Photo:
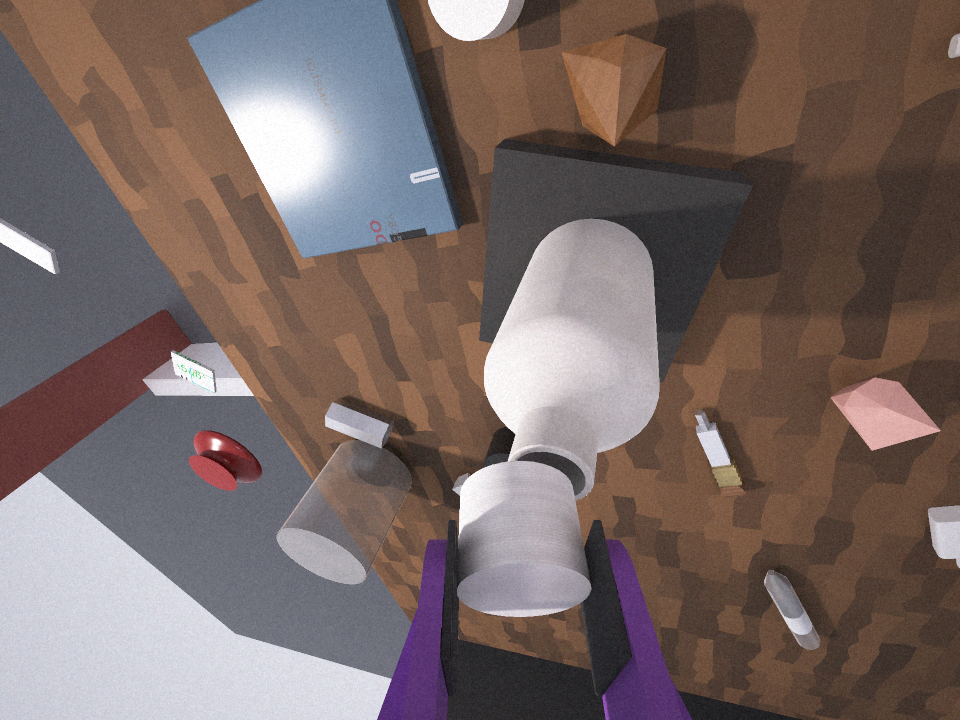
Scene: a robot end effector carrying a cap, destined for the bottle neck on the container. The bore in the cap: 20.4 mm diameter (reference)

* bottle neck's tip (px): (549, 476)
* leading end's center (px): (516, 493)
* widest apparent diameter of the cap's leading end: 112 px
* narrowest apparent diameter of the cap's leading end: 62 px
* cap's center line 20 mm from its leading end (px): (523, 590)
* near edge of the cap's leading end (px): (523, 459)
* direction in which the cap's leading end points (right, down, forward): [0.00, -0.66, 0.76]
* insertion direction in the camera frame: [0.28, -0.60, 0.75]
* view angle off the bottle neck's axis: 53°
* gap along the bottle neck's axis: 3.5 mm
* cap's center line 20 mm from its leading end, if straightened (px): (493, 583)
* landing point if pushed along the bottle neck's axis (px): (519, 480)
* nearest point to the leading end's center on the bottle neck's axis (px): (546, 489)
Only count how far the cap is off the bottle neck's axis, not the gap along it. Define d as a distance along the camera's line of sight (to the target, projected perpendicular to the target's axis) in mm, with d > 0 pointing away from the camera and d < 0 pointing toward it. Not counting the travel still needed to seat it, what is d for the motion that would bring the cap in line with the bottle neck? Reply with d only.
-4.3
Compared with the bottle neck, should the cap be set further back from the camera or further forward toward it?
Further forward
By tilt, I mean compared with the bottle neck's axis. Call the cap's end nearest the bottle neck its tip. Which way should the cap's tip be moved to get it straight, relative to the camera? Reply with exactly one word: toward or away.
away
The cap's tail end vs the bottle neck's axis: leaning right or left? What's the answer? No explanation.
right
